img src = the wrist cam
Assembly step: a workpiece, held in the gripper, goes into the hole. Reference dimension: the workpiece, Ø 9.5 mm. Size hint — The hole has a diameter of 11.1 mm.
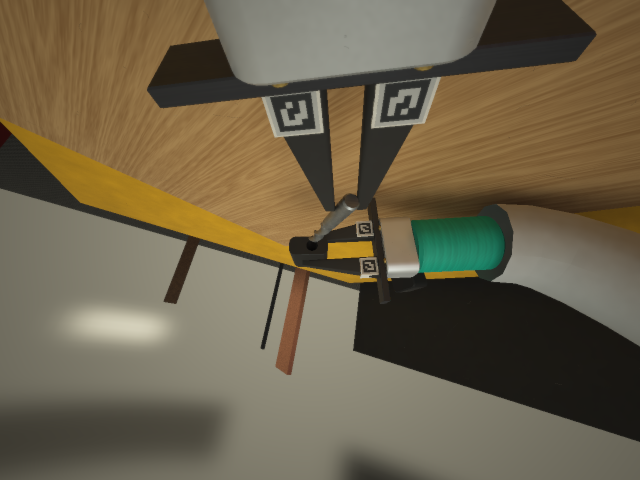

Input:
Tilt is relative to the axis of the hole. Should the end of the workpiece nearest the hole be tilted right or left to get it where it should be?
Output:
right

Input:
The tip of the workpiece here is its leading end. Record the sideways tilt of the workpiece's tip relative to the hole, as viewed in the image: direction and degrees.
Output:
Left, 13°

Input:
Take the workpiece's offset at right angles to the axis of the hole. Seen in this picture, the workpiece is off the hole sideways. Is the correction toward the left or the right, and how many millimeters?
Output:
Toward the left, 1.6 mm

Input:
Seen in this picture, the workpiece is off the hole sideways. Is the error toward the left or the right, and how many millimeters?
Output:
Toward the right, 1.6 mm

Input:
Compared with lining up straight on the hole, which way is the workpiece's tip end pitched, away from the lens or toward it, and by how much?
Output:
Away from the lens, 11°

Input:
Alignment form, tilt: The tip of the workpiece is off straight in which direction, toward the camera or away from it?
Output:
The tip is off straight by 11° away from the camera.

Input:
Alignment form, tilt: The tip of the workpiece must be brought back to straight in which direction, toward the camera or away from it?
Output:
The tip must be brought back 11° toward the camera.
